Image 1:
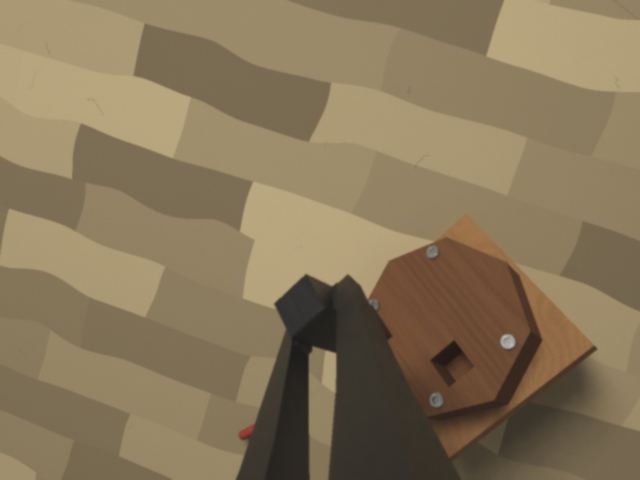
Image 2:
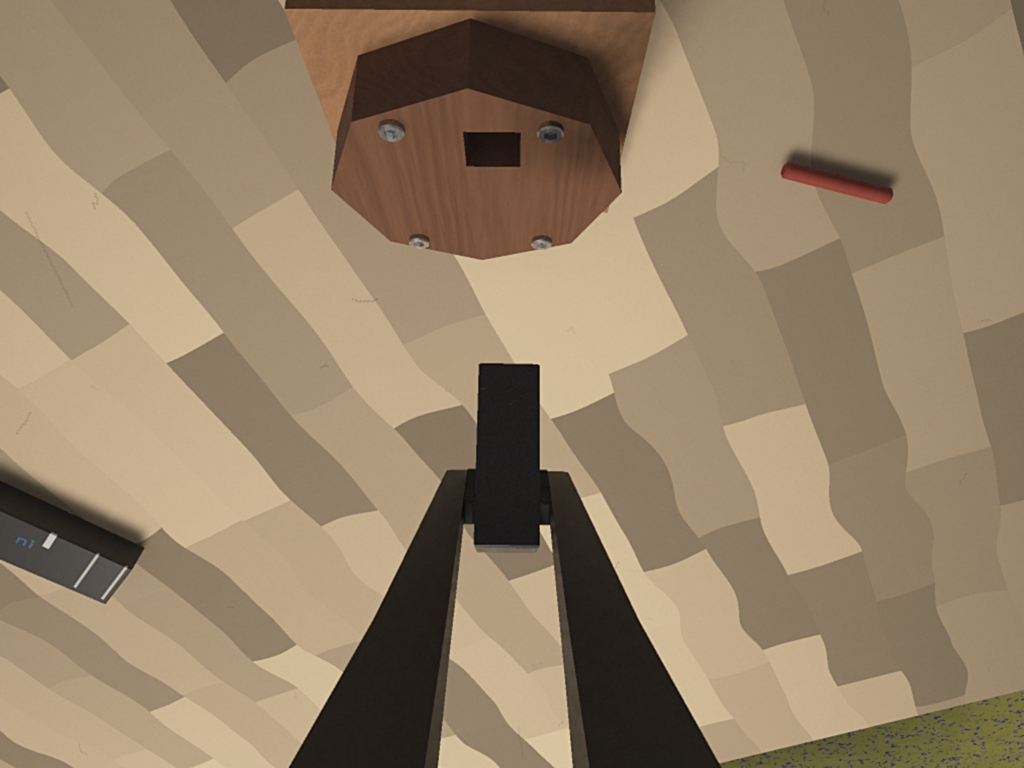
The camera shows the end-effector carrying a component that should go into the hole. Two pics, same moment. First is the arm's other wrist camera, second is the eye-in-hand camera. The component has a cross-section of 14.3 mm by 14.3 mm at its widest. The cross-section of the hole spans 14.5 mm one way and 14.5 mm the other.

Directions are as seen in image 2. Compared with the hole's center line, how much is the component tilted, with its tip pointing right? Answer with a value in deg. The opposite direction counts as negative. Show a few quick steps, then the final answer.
Tip at (509,372)
30 mm back along its center line: (507,496)
If it were straight, that would be at (507,496)
The difference has a component of 0.0 px right
At about 4.36 px/mm, that's 0.0 / 4.36 = 0.0 mm
Its back end leans asin(0.0 / 30) = 0° that way
Answer: 0
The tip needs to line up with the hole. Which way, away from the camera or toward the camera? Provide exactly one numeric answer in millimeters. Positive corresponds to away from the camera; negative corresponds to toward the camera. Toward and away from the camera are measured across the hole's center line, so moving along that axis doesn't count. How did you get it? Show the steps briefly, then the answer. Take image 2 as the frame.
Image 2: tip at (509,372), hole at (492,150)
Image 1: tip at (368,333), hole at (451,363)
Let g be the gap along the axis, d the offset away from image 2's camera, and s the offset to the right in image 2
s ≈ 5.2 mm
In image 2 it looks 51.0 mm out along the axis: 0.81 g + 0.59 d - 0.01 s = 51.0
In image 1 it looks 1.0 mm across the axis (down is positive): -0.55 d + 0.84 s = 1.0
Solving: g = 58.6 mm, d = 6.1 mm
Answer: -6.1
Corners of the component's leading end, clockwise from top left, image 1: (347,330), (373,307), (391,336), (364,359)
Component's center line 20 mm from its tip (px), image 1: (338,321)
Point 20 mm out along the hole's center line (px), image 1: (432,355)
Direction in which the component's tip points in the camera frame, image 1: [0.56, 0.34, 0.76]
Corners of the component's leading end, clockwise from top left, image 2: (481,362), (537,363), (534,381), (482,380)
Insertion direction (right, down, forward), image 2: [0.01, -0.95, 0.31]
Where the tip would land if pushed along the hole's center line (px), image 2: (512,164)
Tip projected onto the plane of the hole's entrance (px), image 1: (434,359)
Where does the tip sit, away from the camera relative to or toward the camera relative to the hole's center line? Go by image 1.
Away
